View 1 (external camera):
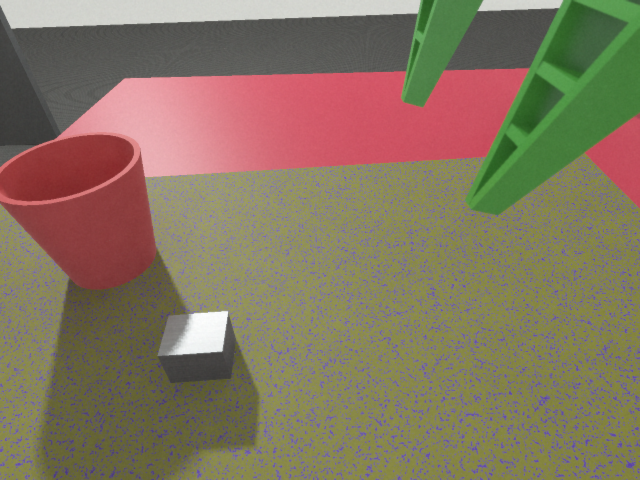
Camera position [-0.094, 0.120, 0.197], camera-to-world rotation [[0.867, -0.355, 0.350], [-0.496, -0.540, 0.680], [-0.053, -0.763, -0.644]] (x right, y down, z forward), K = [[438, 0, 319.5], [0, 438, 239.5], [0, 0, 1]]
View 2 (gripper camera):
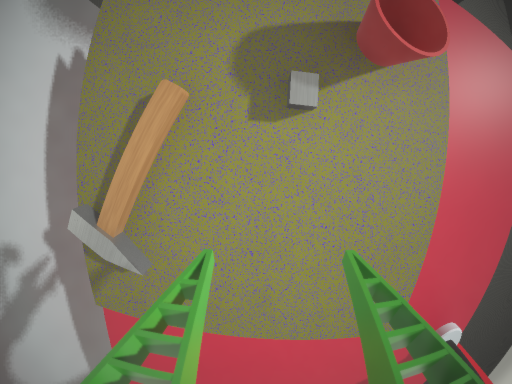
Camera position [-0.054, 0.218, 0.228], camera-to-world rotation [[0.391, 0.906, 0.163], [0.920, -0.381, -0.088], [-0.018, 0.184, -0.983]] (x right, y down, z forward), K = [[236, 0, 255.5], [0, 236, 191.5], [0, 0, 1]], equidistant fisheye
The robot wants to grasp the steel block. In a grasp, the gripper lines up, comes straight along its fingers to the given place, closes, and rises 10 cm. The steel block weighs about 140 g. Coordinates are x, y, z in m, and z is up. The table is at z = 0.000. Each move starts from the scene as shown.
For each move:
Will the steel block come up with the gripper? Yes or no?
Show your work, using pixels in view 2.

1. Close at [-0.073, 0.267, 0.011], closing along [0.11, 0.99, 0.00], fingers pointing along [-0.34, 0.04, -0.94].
Open fingertips: [269, 117] and [331, 101]
Their height above the table: 0.011 m
Way in: clear.
The fingers overlap it by 0.012 m from their tips.
They only catch its edge, so the first finger pushes it aside.
Answer: No

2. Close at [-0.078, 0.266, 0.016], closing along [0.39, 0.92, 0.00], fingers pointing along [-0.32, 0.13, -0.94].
Open fingertips: [265, 102] and [331, 104]
Their height above the table: 0.016 m
Way in: clear.
The fingers overlap it by 0.008 m from their tips.
Width at the pads: 0.025 m
Once gripped, the pads press on it head-on.
Weight: about 140 g
Center of mass: [302, 91]
The pads can hold that.
Answer: Yes

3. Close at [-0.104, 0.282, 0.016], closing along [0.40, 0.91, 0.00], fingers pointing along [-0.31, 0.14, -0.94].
Open fingertips: [269, 71] and [334, 76]
Their height above the table: 0.016 m
Way in: clear.
The fingers overlap it by 0.010 m from their tips.
Width at the pads: 0.024 m
Once gripped, the pads press on it head-on.
Weight: about 140 g
Center of mass: [302, 91]
The pads can hold that.
Answer: Yes

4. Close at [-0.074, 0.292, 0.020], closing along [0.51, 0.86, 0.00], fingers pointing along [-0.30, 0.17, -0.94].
Open fingertips: [294, 91] and [358, 104]
Their height above the table: 0.020 m
Way in: a finger hits the steel block at [294, 96].
Answer: No

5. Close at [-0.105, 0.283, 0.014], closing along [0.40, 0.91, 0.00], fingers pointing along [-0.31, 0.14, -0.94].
Open fingertips: [270, 70] and [334, 74]
Their height above the table: 0.014 m
Way in: clear.
The fingers overlap it by 0.011 m from their tips.
Width at the pads: 0.025 m
Once gripped, the pads press on it head-on.
Weight: about 140 g
Center of mass: [302, 91]
The pads can hold that.
Answer: Yes
